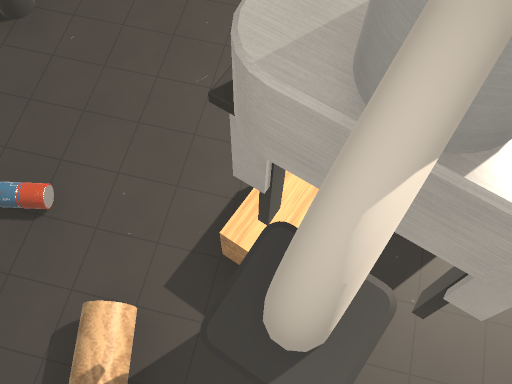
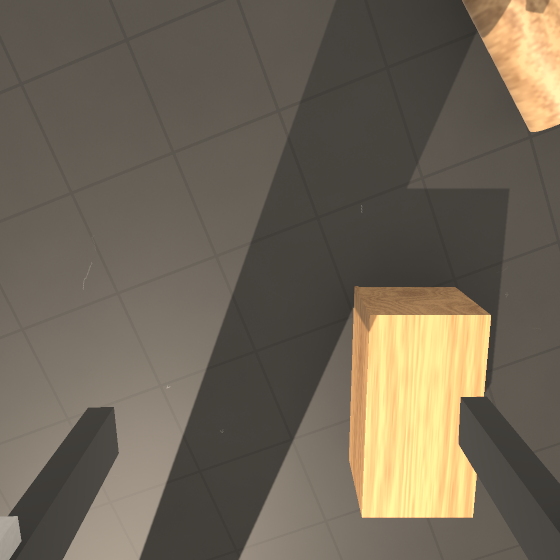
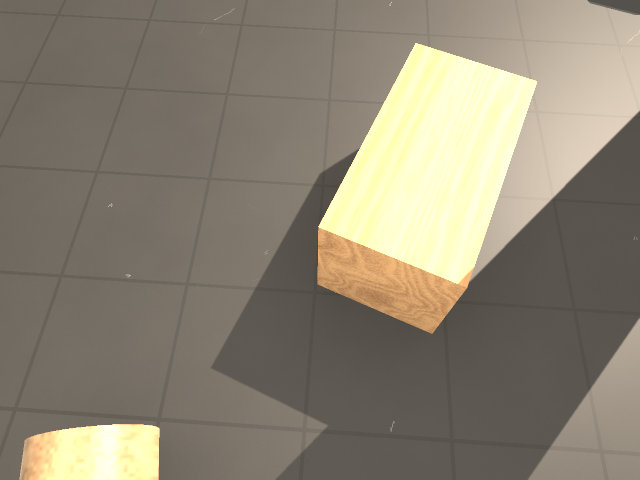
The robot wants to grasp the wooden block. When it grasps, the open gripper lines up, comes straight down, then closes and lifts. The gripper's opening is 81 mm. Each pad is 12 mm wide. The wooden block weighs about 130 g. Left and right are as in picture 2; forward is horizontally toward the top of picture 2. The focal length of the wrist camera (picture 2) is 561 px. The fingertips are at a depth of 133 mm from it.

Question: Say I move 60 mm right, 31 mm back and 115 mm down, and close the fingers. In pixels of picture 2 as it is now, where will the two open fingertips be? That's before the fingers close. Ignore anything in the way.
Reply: [328, 367] and [508, 362]

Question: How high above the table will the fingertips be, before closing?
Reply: 30 mm

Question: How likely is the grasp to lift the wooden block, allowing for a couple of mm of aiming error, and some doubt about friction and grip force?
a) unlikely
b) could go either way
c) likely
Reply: c

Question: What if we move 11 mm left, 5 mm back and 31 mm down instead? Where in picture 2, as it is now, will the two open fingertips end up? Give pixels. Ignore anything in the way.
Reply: [110, 393] and [387, 385]

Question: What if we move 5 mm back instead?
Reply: [118, 448] and [457, 439]

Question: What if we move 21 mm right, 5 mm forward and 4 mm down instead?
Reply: [206, 402] and [541, 393]

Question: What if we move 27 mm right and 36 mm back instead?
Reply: [233, 559] and [555, 550]
